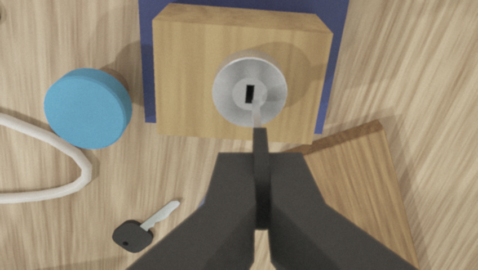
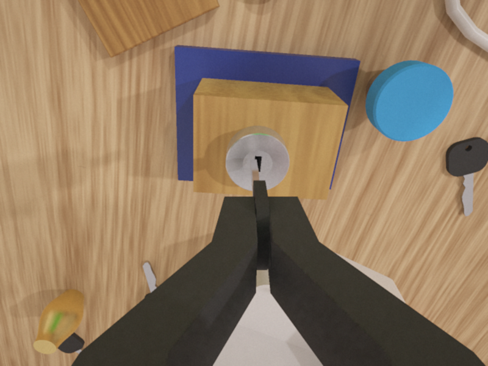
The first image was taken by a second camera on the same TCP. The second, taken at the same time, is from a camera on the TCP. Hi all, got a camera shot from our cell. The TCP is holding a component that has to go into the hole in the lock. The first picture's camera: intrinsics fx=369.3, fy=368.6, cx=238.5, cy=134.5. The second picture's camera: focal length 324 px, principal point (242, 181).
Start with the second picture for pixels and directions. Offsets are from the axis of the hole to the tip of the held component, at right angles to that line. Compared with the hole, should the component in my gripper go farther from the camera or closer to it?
It should go farther from the camera.
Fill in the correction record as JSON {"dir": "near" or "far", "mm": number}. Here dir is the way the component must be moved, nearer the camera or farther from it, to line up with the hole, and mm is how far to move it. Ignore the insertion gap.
{"dir": "far", "mm": 3.0}
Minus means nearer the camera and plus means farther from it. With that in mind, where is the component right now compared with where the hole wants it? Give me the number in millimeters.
-3.0 mm
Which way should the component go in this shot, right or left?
It should go right.
